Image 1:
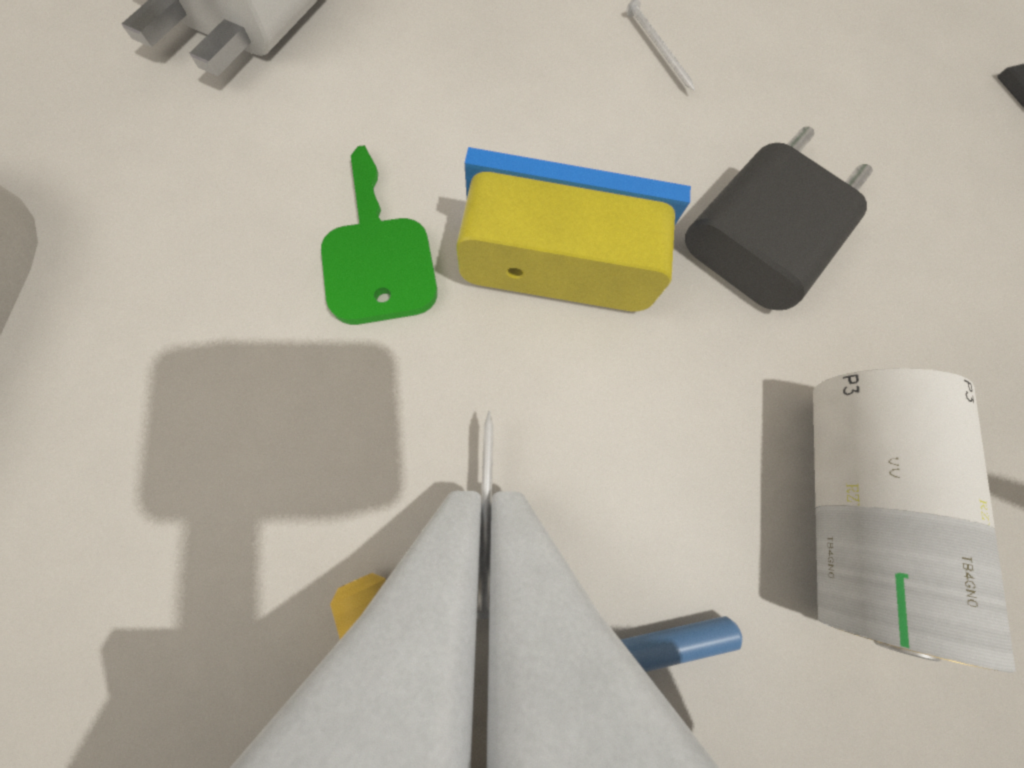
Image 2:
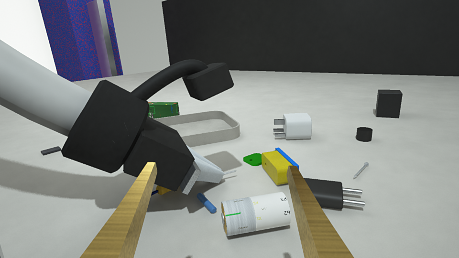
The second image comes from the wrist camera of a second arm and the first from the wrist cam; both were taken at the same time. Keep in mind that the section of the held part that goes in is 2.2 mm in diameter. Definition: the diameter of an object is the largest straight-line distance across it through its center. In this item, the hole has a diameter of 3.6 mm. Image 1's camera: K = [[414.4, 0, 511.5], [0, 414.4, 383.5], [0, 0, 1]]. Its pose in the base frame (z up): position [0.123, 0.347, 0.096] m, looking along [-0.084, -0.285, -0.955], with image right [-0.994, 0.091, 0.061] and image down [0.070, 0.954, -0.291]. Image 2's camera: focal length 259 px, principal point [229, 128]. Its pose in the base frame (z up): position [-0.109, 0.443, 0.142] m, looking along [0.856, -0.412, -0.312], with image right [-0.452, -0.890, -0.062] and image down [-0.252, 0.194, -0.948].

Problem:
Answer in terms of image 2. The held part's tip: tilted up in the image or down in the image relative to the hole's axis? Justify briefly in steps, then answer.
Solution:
Tip at [237, 170]
10 mm back along its center line: [228, 172]
If it were straight, that would be at [228, 172]
The difference has a component of 0.7 px down in the image
At about 0.92 px/mm, that's 0.7 / 0.92 = 0.8 mm
Its rear end leans asin(0.8 / 10) = 5° that way, so its tip points up in the image
Answer: Up
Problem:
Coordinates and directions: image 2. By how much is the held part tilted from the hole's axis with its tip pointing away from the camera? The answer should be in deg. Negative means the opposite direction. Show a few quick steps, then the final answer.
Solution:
If it were straight, the held part would be seen about 79° from end-on
It's seen about 72° from end-on
Its rear end leans 79 - 72 = 7° closer to the camera, so its tip points farther from the camera
Answer: 7
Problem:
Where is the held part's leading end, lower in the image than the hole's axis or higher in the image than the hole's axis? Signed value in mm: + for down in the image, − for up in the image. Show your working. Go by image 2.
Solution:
Tip at [237, 170], hole at [265, 164]
Gap along the axis ≈ 33.2 mm
Pushed straight in, it lands at [265, 166]
Its miss has a component of 1.4 px down in the image
Scale that way ≈ 0.9 px/mm
Offset = 1.4 / 0.9 = 1.6 mm
Answer: 1.6
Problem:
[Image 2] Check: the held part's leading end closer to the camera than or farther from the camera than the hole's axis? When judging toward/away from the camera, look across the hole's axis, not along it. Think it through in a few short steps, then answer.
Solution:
Image 2: tip at [237, 170], hole at [265, 164]
Image 1: tip at [489, 410], hole at [515, 273]
Let g be the gap along the axis, d the offset away from image 2's camera, and s the offset downward in image 2
s ≈ 1.6 mm
In image 2 it looks 32.1 mm out along the axis: 0.95 g + 0.3 d = 32.1
In image 1 it looks -0.3 mm across the axis (right is positive): -0.87 d + 0.49 s = -0.3
Solving: g = 33.4 mm, d = 1.2 mm
Answer: Farther
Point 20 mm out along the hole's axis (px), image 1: [501, 351]
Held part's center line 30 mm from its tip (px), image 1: [484, 560]
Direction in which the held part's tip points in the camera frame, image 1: [0.01, -0.96, 0.28]
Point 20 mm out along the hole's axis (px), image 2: [248, 167]
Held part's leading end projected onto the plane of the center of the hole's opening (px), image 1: [513, 277]
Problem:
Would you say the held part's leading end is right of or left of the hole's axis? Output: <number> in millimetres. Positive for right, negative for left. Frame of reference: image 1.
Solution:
-0.3
